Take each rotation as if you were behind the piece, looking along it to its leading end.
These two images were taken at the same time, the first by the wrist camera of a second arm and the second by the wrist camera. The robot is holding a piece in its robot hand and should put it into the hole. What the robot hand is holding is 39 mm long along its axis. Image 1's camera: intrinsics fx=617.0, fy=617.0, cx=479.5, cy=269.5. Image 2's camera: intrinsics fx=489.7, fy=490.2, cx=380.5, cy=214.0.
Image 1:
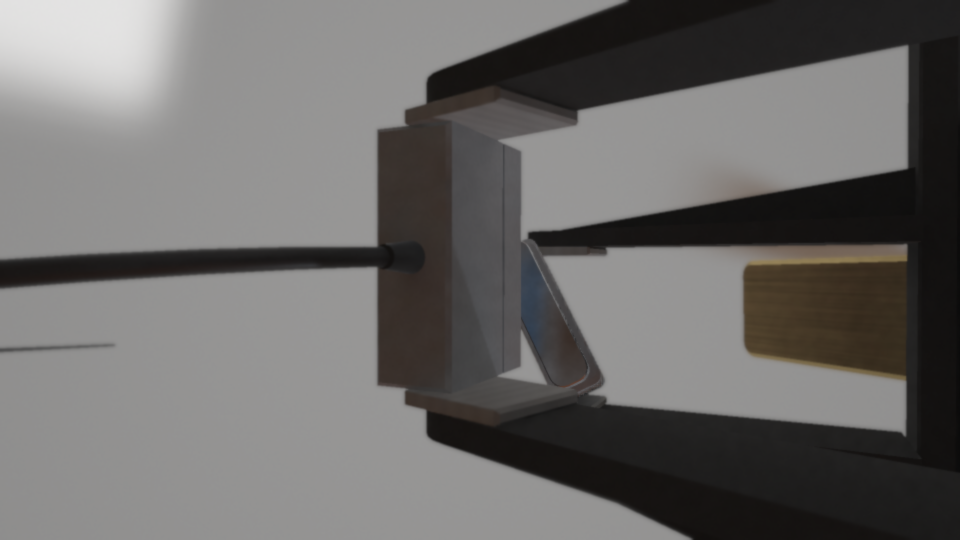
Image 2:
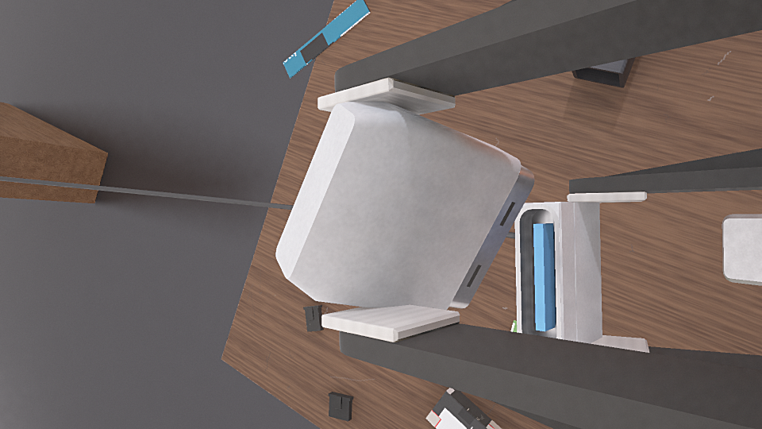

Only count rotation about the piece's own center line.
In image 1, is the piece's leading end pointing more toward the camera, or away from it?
Toward
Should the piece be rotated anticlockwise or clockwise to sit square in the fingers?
Anticlockwise
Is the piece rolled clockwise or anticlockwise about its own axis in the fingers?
Clockwise
